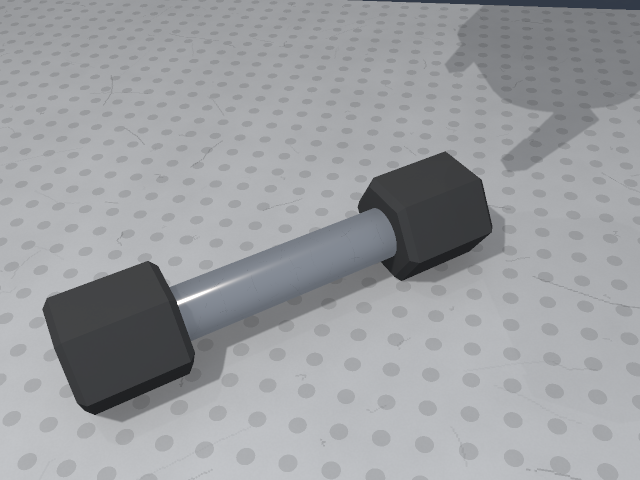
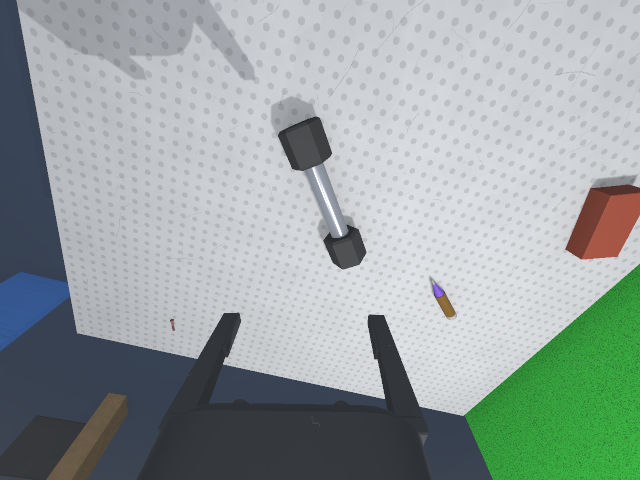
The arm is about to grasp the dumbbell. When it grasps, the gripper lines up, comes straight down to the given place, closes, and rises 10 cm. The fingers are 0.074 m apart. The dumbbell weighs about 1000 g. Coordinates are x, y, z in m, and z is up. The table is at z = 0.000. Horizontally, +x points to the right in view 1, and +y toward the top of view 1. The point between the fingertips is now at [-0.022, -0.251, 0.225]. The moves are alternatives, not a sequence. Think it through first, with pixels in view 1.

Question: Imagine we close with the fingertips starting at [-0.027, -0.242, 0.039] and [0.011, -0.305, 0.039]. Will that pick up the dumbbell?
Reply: Open fingertips: [278, 204] and [370, 306]
Their height above the table: 0.039 m
Way in: clear.
Between the pads: nothing. They close 0.004 m short of it.
Answer: No

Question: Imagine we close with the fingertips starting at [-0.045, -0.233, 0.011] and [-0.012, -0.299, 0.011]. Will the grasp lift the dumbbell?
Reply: Open fingertips: [248, 239] and [313, 343]
Their height above the table: 0.011 m
Way in: clear.
The fingers overlap it by 0.023 m from their tips.
Width at the pads: 0.023 m
Once gripped, the pads press on it head-on.
Weight: about 1000 g
Center of mass: [285, 271], 0.003 m horizontally from the middle of where it's gripped
The pads can hold that.
Answer: Yes.
